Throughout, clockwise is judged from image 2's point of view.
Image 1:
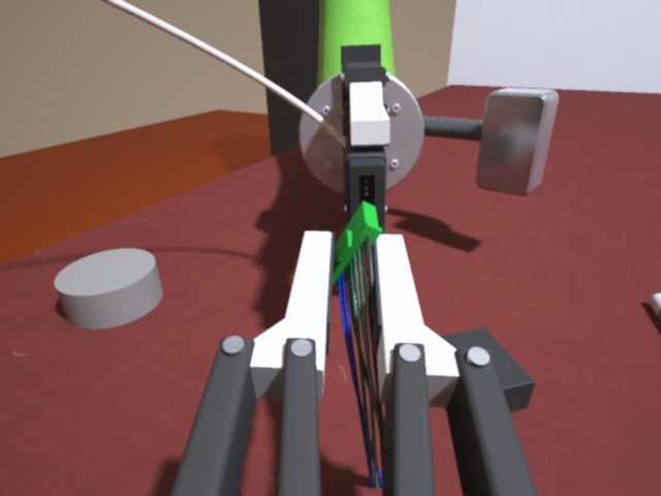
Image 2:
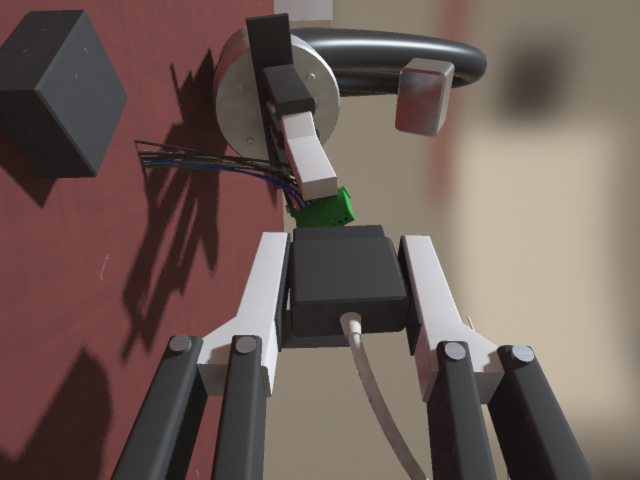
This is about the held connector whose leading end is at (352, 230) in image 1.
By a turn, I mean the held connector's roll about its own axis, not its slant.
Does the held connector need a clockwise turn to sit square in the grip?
yes
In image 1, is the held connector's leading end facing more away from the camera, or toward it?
away
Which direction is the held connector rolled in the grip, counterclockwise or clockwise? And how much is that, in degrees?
counterclockwise, 26 degrees
